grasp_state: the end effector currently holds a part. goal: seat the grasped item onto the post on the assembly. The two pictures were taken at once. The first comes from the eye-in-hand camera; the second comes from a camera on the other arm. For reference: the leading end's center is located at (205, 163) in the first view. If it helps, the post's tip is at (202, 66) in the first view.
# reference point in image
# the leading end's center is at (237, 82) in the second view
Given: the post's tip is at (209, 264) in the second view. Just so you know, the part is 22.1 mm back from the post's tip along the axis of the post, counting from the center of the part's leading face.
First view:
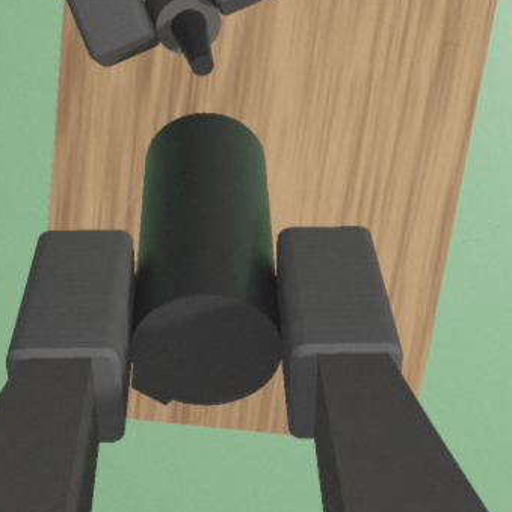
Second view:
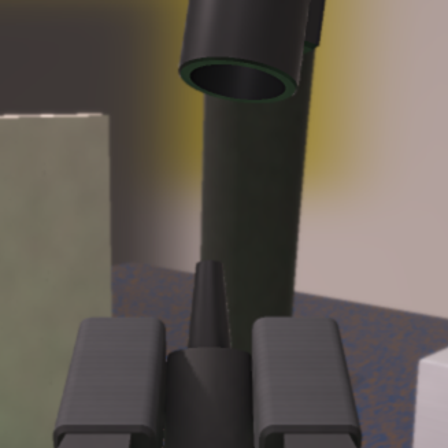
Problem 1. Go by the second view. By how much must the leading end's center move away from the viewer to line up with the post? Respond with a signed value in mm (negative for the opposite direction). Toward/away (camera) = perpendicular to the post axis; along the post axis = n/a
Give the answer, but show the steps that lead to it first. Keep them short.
The second view: leading end at (237, 82), post at (209, 264)
The first view: leading end at (205, 163), post at (202, 66)
Let g be the gap along the axis, d the offset away from the second view's camera, and s the offset to the right in the second view
s ≈ 3.4 mm
In the second view it looks 21.7 mm out along the axis: 0.96 g - 0.29 d = 21.7
In the first view it looks 11.0 mm out along the axis: 0.56 g + 0.83 d + 0.07 s = 11.0
Solving: g = 22.0 mm, d = -1.9 mm
=> 1.9

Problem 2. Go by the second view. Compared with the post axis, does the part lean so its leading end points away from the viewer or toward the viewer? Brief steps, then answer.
Leading end at (237, 82)
10 mm back along its center line: (249, 3)
If it were straight, that would be at (237, 8)
The difference has a component of 6.6 px toward the viewer
At about 4.6 px/mm, that's 6.6 / 4.6 = 1.4 mm
Its rear end leans asin(1.4 / 10) = 8° that way, so its leading end points away from the viewer
=> Away

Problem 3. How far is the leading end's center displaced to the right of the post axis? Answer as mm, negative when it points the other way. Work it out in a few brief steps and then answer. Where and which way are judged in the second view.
Leading end at (237, 82), post at (209, 264)
Gap along the axis ≈ 22.1 mm
Pushed straight on, it lands at (238, 259)
Its miss has a component of 29.0 px to the right
Scale that way ≈ 8.63 px/mm
Offset = 29.0 / 8.63 = 3.4 mm
=> 3.4

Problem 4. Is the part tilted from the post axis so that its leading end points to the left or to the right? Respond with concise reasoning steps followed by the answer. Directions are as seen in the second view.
Leading end at (237, 82)
10 mm back along its center line: (249, 3)
If it were straight, that would be at (237, 8)
The difference has a component of 11.7 px to the right
At about 8.22 px/mm, that's 11.7 / 8.22 = 1.4 mm
Its rear end leans asin(1.4 / 10) = 8° that way, so its leading end points to the left
=> Left
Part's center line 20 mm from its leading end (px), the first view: (206, 267)
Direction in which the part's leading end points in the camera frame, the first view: [-0.03, -0.62, 0.79]
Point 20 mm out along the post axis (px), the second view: (209, 106)
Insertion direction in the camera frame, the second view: [0.00, 0.97, -0.22]
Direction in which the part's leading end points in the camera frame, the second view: [-0.14, 0.99, -0.08]
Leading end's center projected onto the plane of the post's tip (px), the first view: (175, 65)

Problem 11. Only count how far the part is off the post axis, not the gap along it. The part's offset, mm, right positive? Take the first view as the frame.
-3.5 mm
